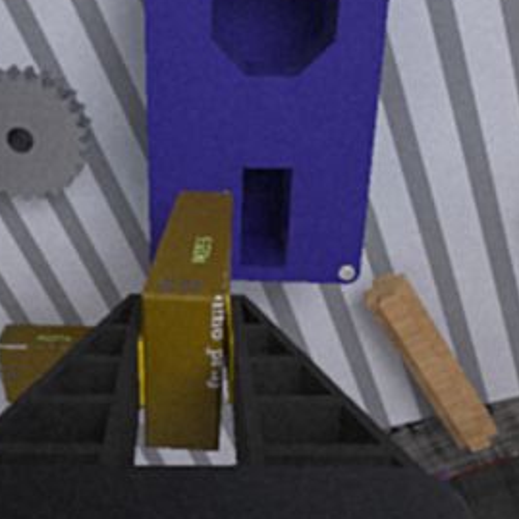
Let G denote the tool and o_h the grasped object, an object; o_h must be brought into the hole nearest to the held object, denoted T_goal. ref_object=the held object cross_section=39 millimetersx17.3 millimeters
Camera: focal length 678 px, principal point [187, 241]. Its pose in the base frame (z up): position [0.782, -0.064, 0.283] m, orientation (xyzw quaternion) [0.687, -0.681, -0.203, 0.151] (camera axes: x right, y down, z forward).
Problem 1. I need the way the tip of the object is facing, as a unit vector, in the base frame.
[-0.16, -0.01, -0.99]
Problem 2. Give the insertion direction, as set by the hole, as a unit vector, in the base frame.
[-0.12, 0.00, -0.99]
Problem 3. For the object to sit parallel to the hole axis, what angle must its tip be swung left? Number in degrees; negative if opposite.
+1
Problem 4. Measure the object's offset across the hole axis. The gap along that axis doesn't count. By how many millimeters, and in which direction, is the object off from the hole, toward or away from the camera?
1.3 mm toward the camera
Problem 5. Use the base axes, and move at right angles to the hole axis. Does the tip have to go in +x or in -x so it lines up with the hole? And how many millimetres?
1.0 mm -x
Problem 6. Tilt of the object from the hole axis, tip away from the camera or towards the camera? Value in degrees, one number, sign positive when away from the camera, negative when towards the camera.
+3
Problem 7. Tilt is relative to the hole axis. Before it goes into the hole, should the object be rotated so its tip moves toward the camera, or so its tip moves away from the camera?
It should be rotated so its tip moves toward the camera.
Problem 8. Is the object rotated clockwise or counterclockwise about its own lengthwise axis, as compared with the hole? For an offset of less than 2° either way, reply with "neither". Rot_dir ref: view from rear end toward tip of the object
neither
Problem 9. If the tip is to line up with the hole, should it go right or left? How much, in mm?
21.1 mm right
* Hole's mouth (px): [265, 218]
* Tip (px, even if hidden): [205, 247]
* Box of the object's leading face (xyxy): [182, 192, 229, 298]
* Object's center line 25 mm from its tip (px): [200, 275]
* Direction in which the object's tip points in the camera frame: [0.09, -0.33, 0.94]
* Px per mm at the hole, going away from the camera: 2.5
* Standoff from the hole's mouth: 31.9 mm
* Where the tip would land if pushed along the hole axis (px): [209, 214]
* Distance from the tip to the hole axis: 21.1 mm
